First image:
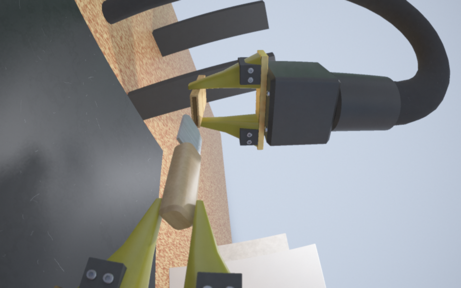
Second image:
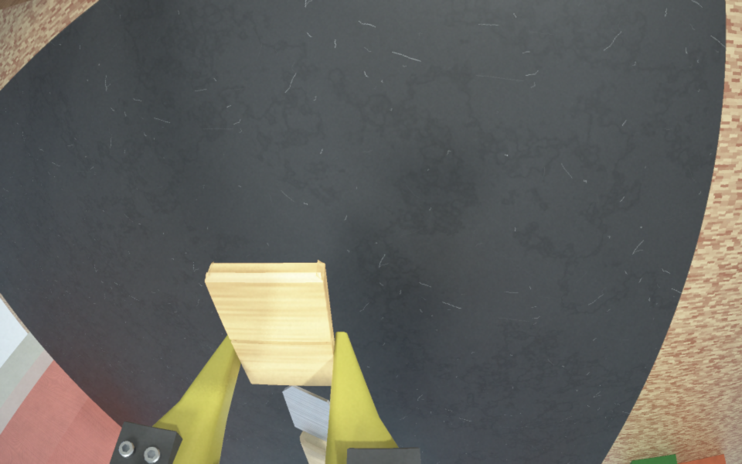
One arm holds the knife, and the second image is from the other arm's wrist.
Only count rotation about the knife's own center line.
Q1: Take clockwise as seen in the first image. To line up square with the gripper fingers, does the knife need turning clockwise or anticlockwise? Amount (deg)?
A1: Clockwise, 26°
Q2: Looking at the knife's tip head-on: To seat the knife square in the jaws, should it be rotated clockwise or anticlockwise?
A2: Anticlockwise
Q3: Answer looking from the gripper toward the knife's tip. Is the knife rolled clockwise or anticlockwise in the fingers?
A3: Anticlockwise
